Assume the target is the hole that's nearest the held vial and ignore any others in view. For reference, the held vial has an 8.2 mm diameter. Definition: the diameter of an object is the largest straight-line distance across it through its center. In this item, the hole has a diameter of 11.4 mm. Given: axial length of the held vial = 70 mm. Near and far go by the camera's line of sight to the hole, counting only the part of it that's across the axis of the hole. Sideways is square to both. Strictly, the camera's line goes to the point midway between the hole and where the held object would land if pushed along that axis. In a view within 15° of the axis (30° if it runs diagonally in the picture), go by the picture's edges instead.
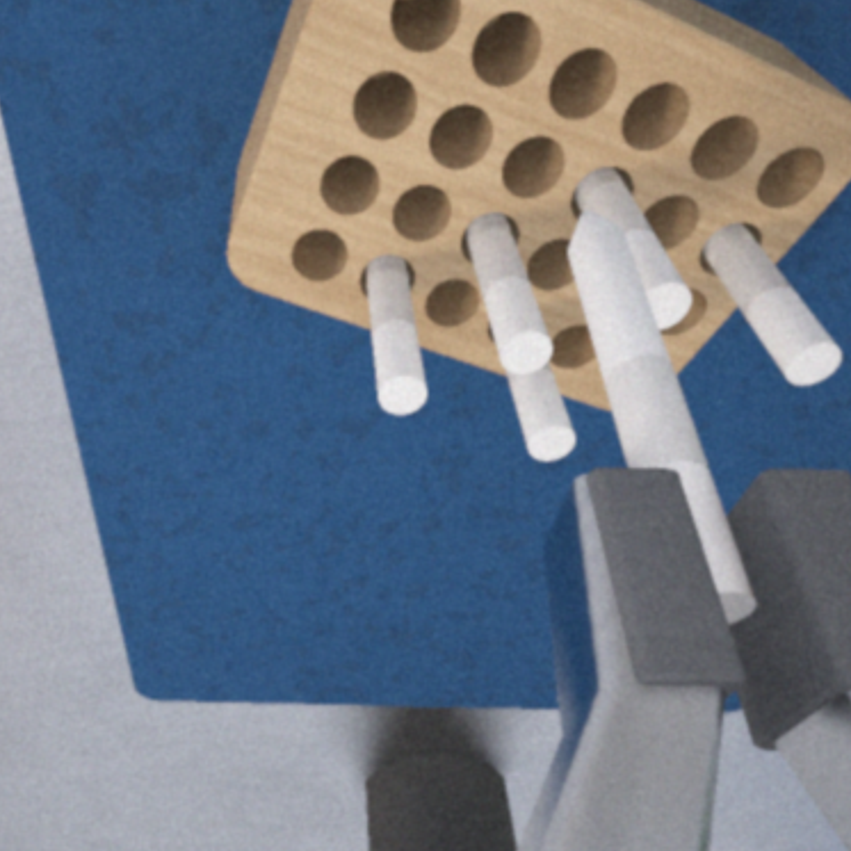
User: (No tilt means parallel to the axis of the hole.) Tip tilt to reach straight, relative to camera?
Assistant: 7.1° away from the camera.
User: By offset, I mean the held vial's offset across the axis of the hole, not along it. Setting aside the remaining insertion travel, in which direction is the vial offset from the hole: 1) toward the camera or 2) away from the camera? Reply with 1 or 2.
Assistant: 1
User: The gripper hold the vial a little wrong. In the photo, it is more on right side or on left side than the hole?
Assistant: Right side
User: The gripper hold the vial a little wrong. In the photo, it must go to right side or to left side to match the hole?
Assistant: Left side
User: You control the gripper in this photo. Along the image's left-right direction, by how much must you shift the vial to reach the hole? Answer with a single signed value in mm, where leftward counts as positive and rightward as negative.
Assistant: +4.2 mm
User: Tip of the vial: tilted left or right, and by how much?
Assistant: Right by 5.0°
